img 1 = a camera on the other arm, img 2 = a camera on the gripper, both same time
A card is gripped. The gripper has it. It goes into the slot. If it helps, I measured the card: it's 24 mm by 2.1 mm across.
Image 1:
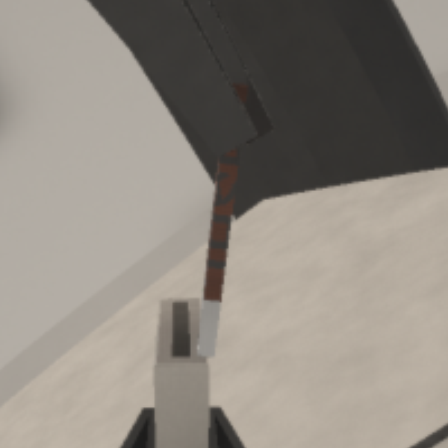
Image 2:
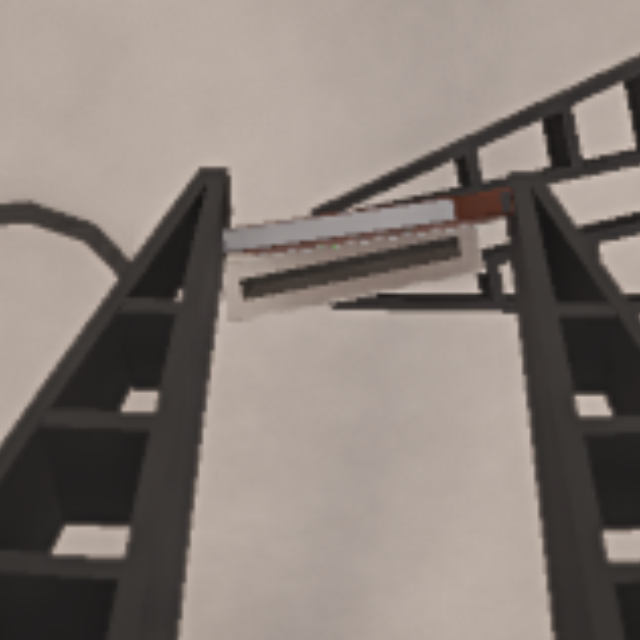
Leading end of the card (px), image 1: (207, 326)
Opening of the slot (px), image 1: (180, 326)
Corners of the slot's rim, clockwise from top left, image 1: (173, 301), (188, 301), (190, 357), (171, 357)
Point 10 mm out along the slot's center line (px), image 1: (180, 256)
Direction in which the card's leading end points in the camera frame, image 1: [-0.11, 0.91, 0.41]
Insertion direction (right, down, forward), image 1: [0.00, 0.91, 0.41]
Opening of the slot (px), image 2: (350, 268)
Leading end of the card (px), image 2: (374, 230)
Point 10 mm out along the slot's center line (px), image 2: (348, 279)
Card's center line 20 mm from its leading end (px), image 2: (370, 225)
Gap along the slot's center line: 0.11 cm
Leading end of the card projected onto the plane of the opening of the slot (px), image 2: (374, 229)
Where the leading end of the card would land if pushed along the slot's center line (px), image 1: (207, 333)

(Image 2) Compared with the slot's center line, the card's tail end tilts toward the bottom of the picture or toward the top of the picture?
Up

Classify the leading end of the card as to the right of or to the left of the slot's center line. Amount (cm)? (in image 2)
Right, 0.27 cm

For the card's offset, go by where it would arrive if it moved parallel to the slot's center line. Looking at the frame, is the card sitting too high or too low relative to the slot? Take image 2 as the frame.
Too high

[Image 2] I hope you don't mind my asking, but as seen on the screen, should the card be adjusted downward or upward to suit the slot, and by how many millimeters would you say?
Downward, 4.2 mm

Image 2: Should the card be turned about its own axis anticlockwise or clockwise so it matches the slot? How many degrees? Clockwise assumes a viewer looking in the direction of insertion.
Anticlockwise, 3°

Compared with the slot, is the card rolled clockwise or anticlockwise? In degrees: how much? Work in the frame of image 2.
Clockwise, 3°

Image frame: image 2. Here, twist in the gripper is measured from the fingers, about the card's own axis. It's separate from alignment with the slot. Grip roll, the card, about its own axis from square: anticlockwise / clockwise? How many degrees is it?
Anticlockwise, 9°

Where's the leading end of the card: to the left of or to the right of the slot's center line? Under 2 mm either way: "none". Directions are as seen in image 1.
Right

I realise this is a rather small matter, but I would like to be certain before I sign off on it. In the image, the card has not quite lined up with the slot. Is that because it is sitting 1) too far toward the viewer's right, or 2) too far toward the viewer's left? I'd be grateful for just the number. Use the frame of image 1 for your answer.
1
